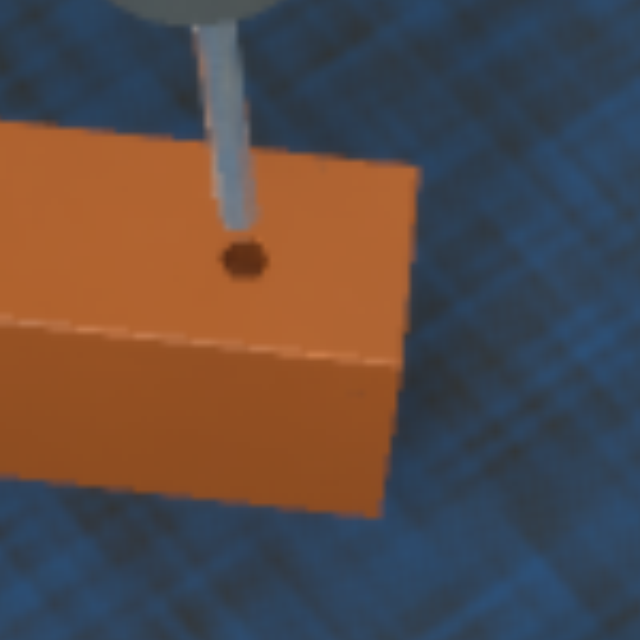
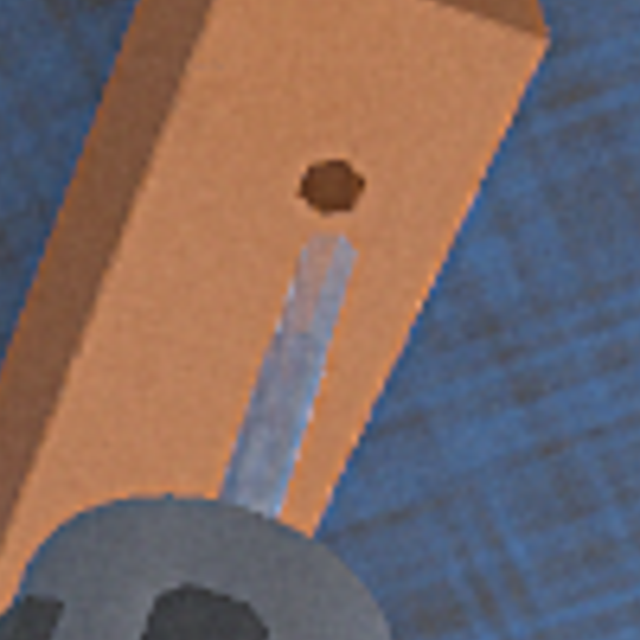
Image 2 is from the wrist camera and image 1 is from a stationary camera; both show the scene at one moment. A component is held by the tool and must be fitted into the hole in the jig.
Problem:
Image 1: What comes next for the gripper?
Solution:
Swing the component's tail end 9° right and 11° closer to the camera, pivoting on its tip. Shift the component 1 mm right. Then guide it straight in.
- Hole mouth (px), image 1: (245, 258)
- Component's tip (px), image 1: (239, 219)
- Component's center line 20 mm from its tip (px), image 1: (217, 52)
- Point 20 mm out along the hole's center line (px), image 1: (259, 133)
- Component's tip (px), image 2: (329, 250)
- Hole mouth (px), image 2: (331, 188)
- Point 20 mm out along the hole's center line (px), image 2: (350, 375)
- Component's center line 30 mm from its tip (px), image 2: (218, 595)
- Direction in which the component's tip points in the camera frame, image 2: [0.27, -0.76, 0.59]
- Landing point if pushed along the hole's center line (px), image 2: (324, 199)
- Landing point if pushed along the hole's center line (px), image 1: (235, 256)

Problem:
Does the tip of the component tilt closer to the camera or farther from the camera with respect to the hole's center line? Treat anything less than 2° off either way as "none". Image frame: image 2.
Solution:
Closer
